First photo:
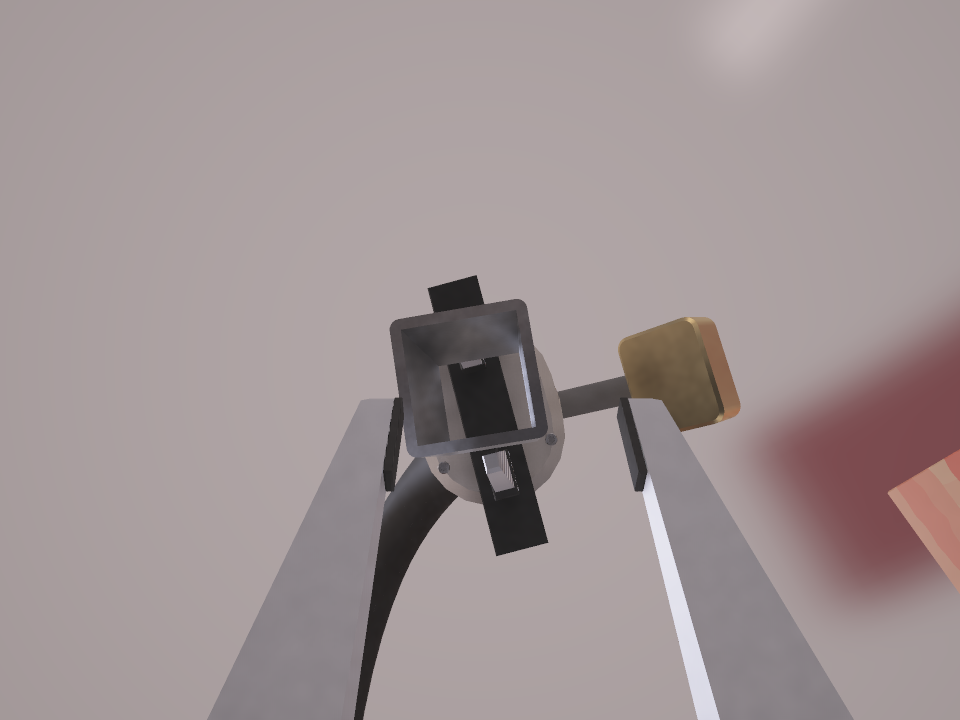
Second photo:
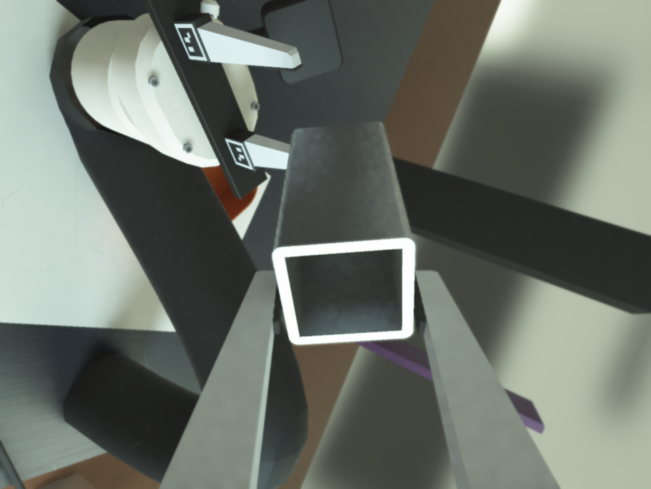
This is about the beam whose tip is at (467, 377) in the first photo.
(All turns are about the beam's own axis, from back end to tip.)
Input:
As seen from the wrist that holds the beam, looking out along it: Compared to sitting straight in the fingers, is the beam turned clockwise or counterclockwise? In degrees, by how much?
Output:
Counterclockwise, 5.5°
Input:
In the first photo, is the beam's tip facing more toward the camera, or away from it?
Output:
Toward
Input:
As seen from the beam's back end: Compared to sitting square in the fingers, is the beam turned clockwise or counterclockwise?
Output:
Counterclockwise
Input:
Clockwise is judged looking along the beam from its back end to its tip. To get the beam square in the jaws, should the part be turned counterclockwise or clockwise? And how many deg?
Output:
Clockwise, 5.5°
